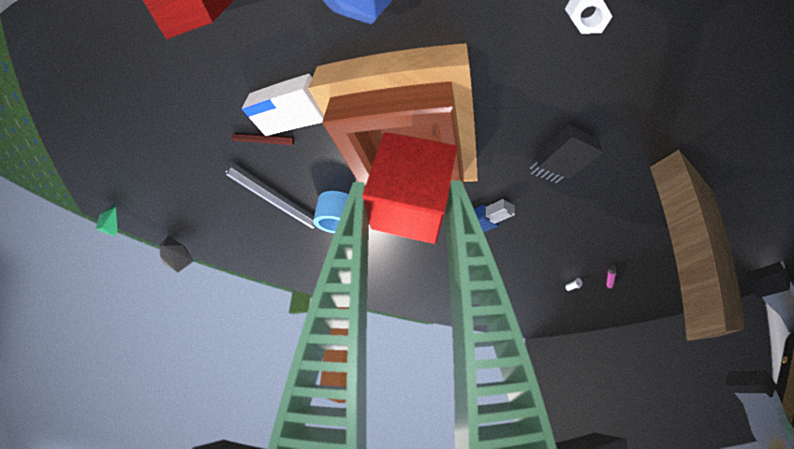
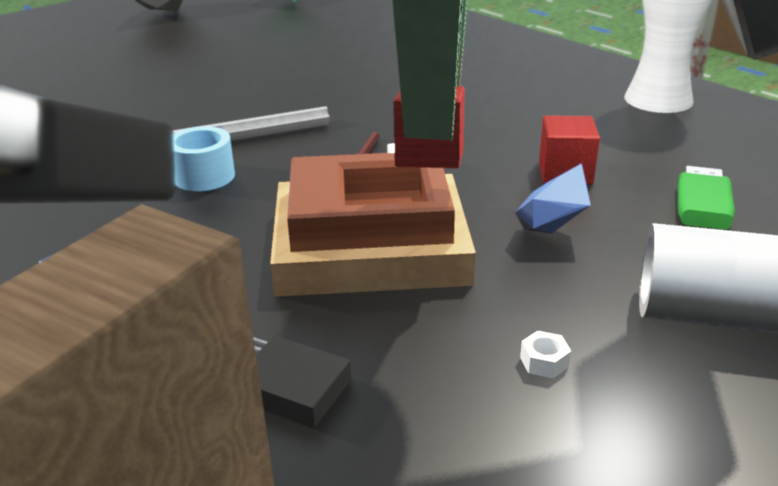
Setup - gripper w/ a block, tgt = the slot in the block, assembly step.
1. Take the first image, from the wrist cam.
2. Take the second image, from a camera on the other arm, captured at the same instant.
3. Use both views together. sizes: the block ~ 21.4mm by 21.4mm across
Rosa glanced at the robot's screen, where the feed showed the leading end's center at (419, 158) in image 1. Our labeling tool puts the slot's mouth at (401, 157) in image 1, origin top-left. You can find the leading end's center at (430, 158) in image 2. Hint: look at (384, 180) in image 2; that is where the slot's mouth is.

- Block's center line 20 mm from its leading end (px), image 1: (404, 214)
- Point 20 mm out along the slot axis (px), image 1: (396, 202)
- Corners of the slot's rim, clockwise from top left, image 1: (353, 136), (433, 128), (443, 176), (376, 180)
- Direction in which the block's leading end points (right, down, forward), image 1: [0.25, -0.89, 0.39]
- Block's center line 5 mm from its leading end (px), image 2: (430, 144)
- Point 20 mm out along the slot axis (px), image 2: (383, 130)
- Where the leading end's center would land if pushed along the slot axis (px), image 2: (429, 192)
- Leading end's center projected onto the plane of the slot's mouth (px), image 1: (421, 127)

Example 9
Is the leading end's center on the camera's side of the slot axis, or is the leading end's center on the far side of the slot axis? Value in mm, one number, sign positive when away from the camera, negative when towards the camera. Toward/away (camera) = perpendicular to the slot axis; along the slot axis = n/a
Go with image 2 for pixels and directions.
-9

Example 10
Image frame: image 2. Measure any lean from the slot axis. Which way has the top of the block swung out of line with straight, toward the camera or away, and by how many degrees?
Away from the camera, 9.4°

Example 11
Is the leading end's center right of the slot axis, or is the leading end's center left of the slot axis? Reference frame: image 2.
Right

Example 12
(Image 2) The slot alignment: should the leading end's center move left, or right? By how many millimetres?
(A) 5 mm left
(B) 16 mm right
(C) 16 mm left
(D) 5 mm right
C

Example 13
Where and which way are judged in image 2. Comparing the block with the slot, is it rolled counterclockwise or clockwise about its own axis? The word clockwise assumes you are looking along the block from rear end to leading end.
Clockwise
